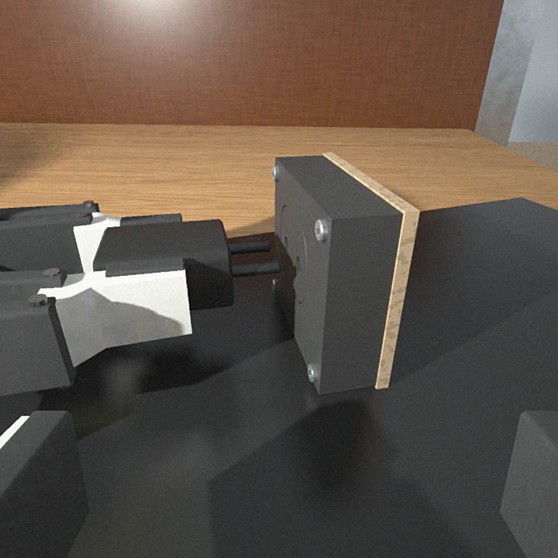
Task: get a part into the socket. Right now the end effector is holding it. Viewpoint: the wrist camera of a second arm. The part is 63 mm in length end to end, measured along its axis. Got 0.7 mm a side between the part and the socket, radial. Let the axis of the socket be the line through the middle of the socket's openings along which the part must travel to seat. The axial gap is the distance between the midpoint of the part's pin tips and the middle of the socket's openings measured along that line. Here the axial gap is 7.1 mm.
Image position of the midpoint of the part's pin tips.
[274, 256]
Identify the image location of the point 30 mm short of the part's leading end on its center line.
[196, 263]
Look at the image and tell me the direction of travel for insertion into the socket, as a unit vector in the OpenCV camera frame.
[0.98, -0.10, 0.19]
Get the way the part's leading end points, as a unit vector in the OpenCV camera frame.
[0.98, -0.10, 0.19]
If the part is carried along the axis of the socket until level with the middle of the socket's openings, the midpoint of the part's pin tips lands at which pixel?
[292, 254]
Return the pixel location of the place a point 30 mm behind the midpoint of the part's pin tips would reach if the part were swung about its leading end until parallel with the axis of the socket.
[196, 263]
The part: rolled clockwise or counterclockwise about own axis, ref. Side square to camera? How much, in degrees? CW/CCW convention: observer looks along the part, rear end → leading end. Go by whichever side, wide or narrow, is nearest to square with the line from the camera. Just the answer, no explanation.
clockwise, 27°
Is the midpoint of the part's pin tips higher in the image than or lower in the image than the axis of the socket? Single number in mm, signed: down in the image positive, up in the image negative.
+0.6
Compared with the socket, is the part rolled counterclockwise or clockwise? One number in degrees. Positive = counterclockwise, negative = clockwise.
0
